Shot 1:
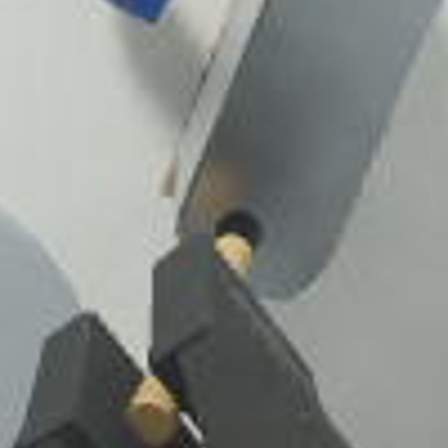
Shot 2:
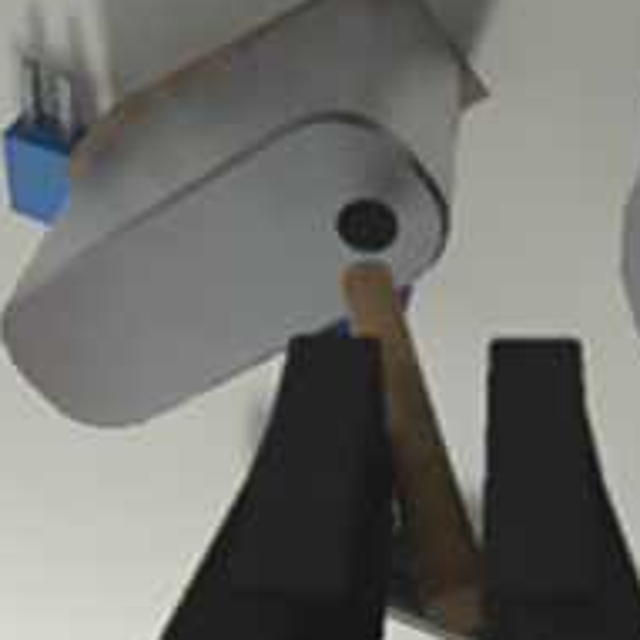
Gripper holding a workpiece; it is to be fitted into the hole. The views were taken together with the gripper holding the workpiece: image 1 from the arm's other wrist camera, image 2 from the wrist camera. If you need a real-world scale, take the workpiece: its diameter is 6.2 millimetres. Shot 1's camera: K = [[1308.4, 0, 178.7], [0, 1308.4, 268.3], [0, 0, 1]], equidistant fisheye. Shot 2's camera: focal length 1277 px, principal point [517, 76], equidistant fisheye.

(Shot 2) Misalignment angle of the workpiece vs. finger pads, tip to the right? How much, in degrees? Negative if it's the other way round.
-15
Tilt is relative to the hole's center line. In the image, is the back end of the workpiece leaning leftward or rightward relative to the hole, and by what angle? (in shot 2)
Rightward, 15°
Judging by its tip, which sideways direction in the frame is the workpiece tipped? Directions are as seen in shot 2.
Left
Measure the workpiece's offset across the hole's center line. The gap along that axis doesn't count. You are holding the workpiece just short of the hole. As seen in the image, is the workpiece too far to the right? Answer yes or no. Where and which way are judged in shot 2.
Yes
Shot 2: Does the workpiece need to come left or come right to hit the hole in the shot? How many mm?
Left, 1.1 mm
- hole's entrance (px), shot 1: [238, 234]
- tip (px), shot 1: [232, 254]
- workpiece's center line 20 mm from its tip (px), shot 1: [203, 313]
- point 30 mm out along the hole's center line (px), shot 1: [246, 300]
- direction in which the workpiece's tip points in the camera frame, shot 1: [0.24, -0.43, 0.87]
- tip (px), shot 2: [366, 281]
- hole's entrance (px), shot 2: [367, 226]
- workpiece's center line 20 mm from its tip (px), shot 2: [398, 393]
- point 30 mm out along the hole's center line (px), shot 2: [338, 377]
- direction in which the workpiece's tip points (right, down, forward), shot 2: [-0.26, -0.45, 0.86]
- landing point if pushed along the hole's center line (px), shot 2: [375, 233]
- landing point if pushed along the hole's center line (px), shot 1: [229, 232]
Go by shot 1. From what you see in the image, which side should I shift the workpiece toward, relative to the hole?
The right
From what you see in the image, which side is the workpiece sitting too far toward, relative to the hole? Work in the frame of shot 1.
The left
